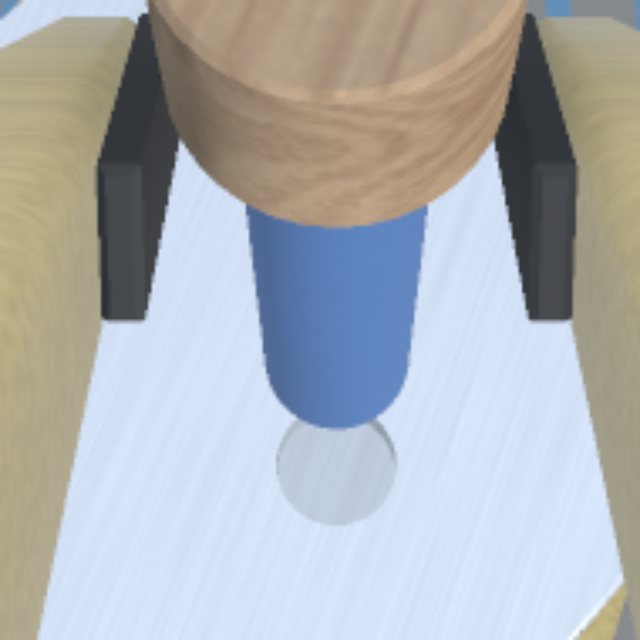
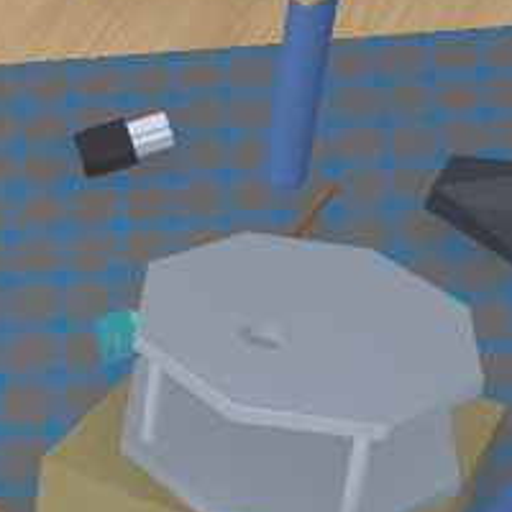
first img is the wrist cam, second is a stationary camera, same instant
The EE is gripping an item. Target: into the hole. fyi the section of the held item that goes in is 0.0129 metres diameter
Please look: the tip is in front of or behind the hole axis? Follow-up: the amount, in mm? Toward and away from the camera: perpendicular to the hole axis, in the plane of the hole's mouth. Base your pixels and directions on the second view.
In front, 0.1 mm
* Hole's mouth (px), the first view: (336, 463)
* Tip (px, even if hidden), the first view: (336, 359)
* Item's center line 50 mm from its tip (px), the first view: (336, 156)
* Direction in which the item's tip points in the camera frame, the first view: [0.00, 0.47, 0.88]
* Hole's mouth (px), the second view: (263, 335)
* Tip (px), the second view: (283, 181)
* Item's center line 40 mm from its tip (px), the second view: (305, 47)
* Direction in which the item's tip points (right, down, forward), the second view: [-0.15, 0.91, 0.40]
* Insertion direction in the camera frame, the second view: [-0.15, 0.91, 0.40]
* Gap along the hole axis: 50.0 mm
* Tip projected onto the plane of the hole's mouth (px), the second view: (257, 334)
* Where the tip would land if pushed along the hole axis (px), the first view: (336, 479)
